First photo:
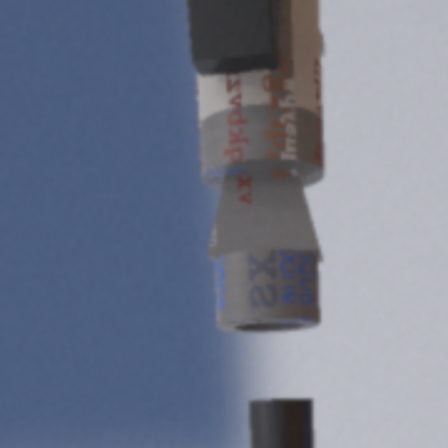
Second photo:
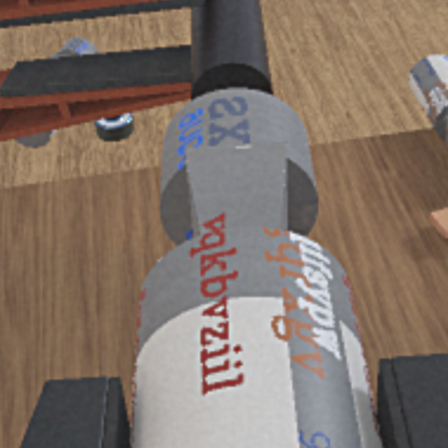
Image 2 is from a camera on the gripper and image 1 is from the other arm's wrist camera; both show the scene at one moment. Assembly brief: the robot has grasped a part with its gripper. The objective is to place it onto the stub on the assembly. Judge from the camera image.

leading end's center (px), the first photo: (269, 326)
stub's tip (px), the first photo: (280, 400)
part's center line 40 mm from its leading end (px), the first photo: (260, 105)
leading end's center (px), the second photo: (235, 146)
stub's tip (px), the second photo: (232, 97)
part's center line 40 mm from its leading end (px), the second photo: (252, 409)
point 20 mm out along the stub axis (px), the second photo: (238, 187)
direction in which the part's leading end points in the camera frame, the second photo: [-0.04, -0.55, 0.83]
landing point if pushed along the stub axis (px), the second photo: (231, 89)
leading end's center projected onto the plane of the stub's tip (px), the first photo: (272, 400)

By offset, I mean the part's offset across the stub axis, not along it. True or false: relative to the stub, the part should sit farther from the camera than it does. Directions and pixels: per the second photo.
True

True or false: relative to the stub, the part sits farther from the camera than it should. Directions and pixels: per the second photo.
False

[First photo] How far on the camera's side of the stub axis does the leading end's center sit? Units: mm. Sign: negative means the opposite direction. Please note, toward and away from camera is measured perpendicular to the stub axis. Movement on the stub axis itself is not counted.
-0.2

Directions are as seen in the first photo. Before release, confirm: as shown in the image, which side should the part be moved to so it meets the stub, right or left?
Right

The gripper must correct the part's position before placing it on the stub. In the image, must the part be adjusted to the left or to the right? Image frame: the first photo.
To the right

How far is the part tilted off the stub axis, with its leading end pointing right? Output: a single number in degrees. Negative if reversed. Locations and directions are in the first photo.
-0.3
